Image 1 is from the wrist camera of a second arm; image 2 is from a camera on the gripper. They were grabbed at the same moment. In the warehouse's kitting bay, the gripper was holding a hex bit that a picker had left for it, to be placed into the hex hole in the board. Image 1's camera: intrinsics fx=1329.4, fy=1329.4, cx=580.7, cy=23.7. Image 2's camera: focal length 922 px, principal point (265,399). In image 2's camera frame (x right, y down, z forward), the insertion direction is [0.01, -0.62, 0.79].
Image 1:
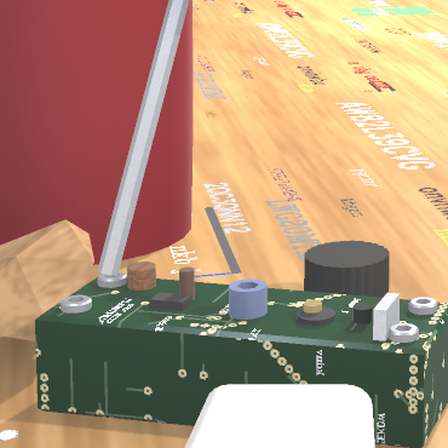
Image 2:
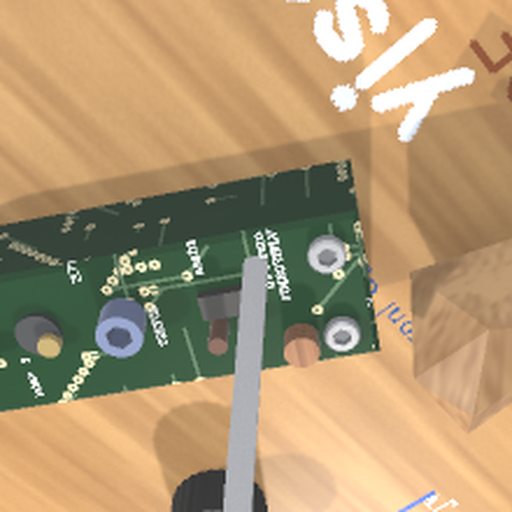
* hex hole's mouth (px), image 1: (247,285)
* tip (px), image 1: (106,275)
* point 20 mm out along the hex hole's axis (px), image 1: (247,186)
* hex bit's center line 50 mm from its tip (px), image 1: (173,21)
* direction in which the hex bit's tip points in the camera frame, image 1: [-0.20, 0.96, -0.18]
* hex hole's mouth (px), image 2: (119,337)
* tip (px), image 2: (256,263)
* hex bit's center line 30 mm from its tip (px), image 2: (241,456)
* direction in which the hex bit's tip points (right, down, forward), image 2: [0.05, -0.86, 0.51]
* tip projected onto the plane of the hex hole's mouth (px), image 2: (256,249)
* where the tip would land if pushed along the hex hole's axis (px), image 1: (107,294)

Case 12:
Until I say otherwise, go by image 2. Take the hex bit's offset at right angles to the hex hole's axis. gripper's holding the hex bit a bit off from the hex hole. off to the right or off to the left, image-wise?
to the right

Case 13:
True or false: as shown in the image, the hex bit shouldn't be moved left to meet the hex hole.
False

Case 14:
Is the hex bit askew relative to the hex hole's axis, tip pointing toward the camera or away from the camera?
toward

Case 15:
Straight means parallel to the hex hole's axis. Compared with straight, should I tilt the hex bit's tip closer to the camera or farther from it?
Farther from the camera.

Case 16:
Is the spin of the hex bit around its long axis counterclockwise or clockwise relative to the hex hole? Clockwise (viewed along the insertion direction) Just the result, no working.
clockwise

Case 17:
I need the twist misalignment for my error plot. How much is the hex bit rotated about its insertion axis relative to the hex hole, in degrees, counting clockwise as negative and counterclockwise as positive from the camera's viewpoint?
-11.8°

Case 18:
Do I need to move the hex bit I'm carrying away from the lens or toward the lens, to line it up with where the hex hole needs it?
I need to move it away from the lens.

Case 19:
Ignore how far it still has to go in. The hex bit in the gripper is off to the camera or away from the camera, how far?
To the camera, 18.7 mm.

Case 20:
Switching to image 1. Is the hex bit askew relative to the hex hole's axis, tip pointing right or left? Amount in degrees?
left, 14.7°
